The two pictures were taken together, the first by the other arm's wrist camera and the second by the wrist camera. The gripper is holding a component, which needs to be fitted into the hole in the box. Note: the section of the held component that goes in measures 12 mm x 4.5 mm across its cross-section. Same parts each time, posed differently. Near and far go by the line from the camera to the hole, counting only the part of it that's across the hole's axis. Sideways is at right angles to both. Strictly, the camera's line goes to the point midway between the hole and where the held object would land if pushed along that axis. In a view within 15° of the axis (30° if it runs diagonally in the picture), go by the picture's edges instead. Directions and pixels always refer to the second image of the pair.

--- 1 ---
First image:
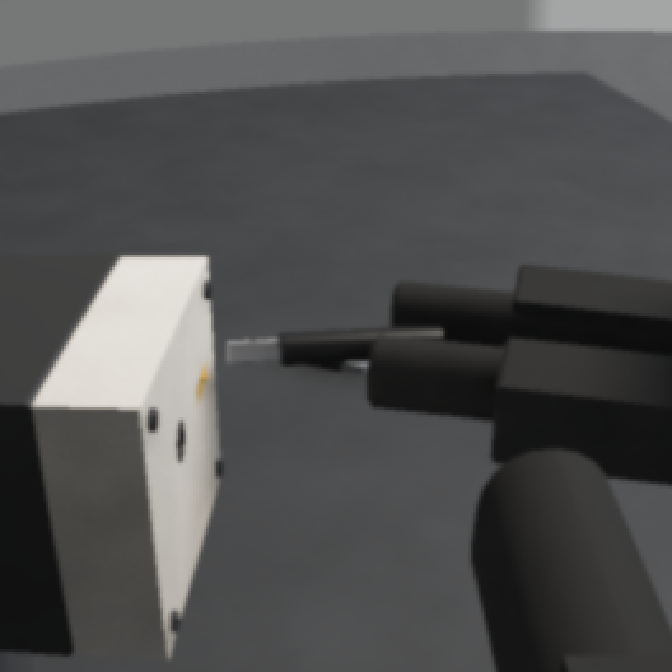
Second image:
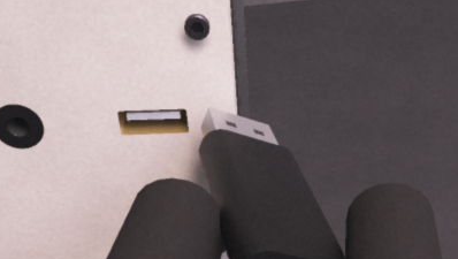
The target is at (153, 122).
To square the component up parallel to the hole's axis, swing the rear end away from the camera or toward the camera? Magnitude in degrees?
away, 2 degrees

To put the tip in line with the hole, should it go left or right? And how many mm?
left, 14.7 mm

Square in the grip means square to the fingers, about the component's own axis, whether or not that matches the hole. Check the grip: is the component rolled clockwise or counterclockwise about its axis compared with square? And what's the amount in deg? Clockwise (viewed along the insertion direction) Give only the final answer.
clockwise, 24 degrees

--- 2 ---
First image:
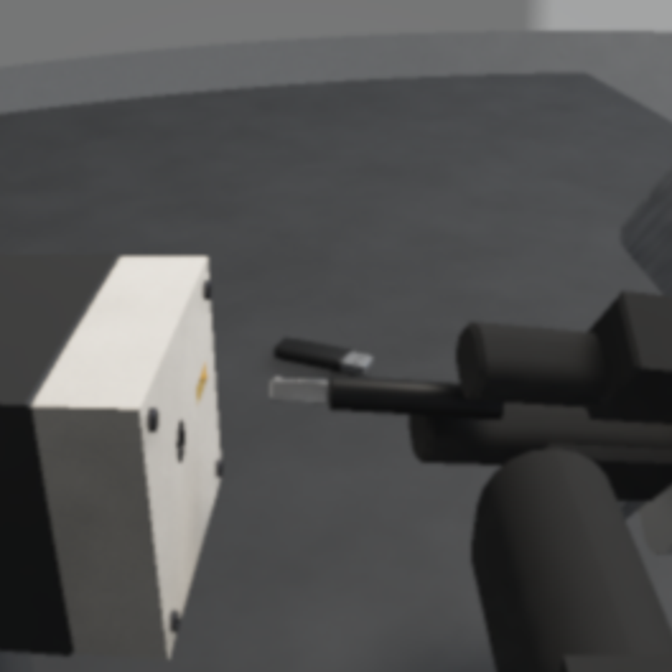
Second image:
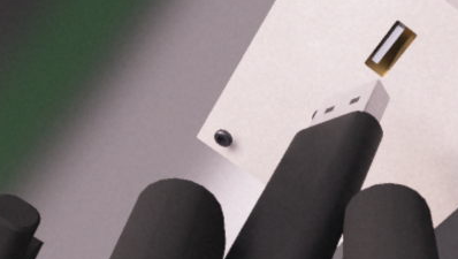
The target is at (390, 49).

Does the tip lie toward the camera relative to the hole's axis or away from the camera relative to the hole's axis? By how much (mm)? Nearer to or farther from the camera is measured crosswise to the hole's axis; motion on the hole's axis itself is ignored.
away, 2.2 mm

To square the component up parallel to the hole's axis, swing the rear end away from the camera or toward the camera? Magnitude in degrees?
away, 2 degrees

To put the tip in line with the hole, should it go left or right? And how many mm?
right, 0.6 mm

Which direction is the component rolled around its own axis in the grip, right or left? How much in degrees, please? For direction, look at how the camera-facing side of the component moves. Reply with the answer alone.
left, 32 degrees

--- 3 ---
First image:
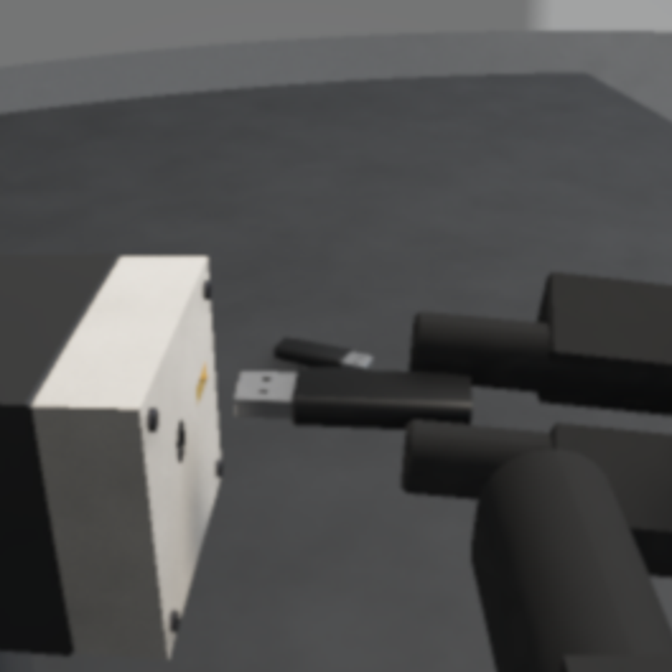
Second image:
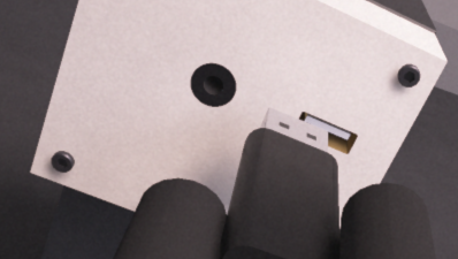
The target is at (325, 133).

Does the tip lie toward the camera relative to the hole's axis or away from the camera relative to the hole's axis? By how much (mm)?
toward, 4.4 mm

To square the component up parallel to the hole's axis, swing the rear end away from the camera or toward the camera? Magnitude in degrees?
0 degrees

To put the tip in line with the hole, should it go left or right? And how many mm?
right, 6.1 mm

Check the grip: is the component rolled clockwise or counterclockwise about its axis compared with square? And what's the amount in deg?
clockwise, 23 degrees

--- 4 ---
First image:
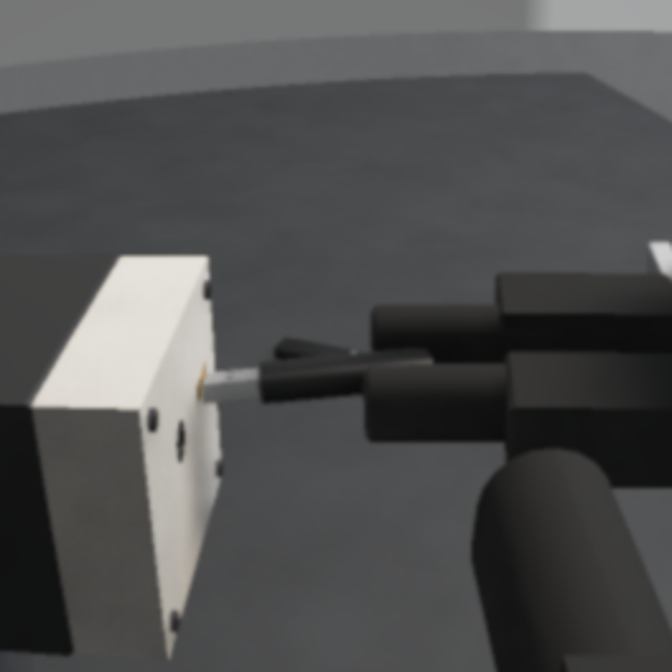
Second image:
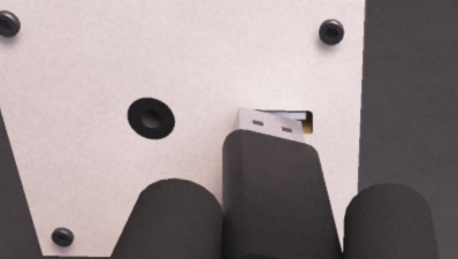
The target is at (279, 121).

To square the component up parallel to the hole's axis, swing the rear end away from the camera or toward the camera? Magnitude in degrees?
away, 5 degrees

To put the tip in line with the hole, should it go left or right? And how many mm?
right, 2.1 mm

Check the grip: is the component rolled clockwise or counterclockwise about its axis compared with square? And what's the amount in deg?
clockwise, 17 degrees

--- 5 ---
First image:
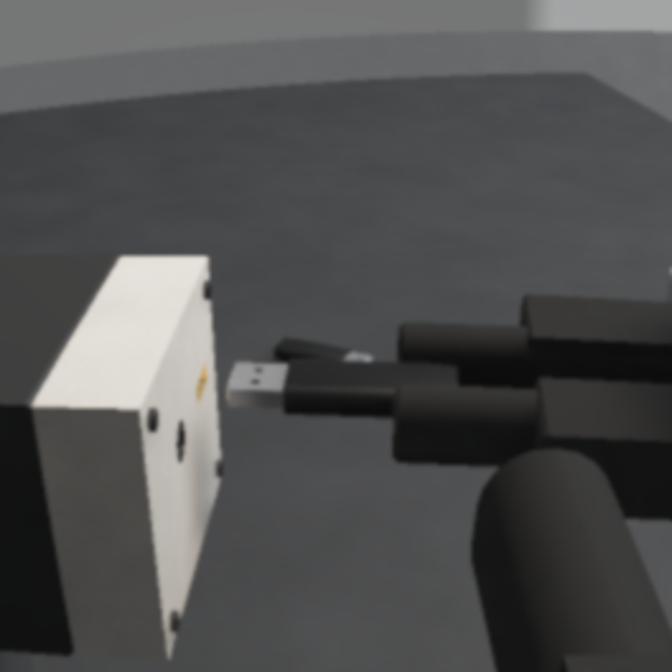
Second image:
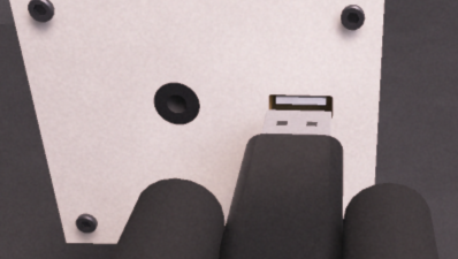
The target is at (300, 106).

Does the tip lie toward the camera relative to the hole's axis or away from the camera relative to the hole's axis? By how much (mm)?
0.0 mm

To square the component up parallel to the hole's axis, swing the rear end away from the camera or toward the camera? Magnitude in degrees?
0 degrees

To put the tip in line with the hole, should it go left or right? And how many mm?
0.0 mm

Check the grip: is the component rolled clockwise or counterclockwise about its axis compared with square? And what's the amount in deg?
0 degrees
